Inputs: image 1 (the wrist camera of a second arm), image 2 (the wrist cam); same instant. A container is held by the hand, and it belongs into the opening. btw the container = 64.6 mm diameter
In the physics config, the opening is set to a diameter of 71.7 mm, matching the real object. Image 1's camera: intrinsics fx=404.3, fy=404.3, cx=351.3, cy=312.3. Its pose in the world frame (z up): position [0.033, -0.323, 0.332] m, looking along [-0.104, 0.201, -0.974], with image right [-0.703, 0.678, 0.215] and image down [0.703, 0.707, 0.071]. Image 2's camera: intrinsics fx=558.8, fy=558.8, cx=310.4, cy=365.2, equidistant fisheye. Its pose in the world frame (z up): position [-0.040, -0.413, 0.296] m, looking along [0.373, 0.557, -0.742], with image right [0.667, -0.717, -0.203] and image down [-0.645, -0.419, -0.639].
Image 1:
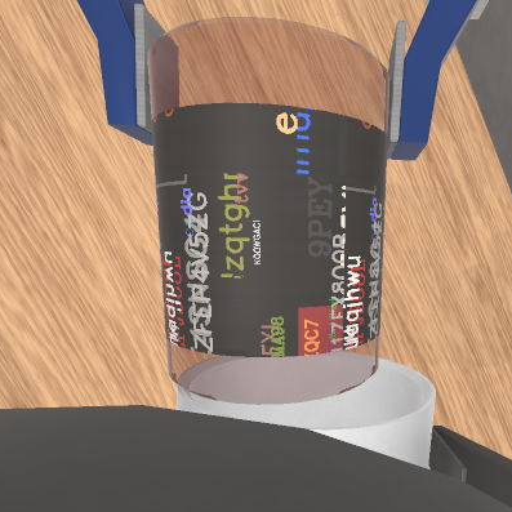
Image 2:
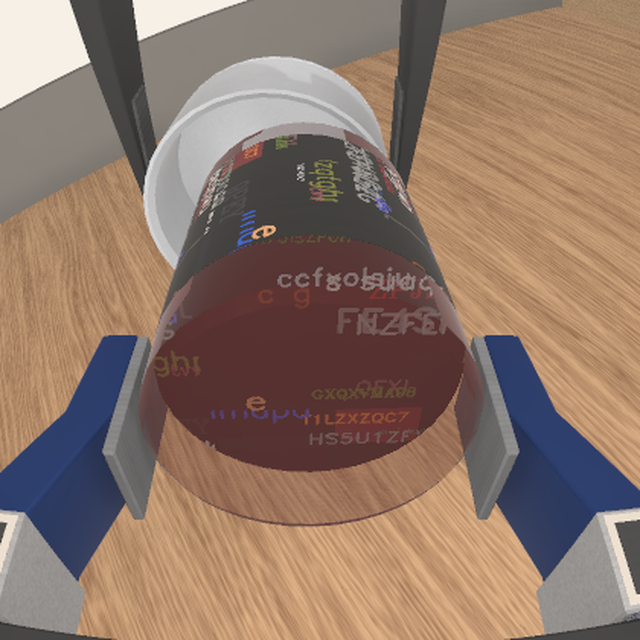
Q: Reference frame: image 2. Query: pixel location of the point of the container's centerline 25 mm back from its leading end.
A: (305, 263)
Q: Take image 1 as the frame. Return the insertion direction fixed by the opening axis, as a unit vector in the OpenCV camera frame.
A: [-0.07, 0.99, 0.14]
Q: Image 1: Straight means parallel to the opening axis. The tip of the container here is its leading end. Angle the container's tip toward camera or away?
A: toward
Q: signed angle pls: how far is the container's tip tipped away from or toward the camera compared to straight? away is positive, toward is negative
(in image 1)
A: +2.7°
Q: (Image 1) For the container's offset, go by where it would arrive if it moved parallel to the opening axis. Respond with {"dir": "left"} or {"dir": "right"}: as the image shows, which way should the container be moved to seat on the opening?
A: {"dir": "right"}
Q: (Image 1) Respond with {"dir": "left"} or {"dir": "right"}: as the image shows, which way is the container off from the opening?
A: {"dir": "left"}
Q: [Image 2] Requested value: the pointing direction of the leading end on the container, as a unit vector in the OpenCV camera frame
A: [-0.03, -0.66, 0.75]
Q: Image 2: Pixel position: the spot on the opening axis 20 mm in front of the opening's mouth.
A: (262, 245)
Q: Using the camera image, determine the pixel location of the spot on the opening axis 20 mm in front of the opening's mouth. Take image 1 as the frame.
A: (314, 314)
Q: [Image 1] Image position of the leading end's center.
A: (278, 365)
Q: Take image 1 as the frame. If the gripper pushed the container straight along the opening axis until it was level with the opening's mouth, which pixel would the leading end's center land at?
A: (277, 372)
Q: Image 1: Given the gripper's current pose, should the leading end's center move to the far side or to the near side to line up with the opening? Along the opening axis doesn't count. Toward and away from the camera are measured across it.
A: near side
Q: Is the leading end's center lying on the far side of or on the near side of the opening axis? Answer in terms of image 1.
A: far side
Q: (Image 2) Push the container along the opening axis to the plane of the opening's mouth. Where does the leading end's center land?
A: (303, 218)
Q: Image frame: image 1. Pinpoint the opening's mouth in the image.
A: (310, 376)
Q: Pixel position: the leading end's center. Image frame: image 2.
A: (303, 221)
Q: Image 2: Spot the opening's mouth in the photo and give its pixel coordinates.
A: (268, 211)
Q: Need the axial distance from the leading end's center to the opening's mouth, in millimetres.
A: 2.2 mm
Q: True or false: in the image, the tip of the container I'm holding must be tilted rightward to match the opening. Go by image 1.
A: False
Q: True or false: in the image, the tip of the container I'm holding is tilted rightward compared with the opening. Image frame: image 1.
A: True
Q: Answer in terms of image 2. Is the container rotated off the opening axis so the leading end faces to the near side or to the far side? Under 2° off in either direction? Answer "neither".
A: far side
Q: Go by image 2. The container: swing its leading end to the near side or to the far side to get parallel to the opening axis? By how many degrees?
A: near side, 3.4°
